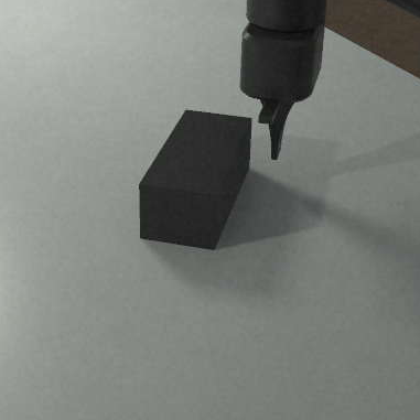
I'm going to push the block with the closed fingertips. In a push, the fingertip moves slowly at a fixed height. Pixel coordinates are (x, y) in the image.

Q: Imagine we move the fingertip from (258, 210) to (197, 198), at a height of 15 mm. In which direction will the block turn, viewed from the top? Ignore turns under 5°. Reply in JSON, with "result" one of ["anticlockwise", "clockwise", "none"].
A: {"result": "clockwise"}
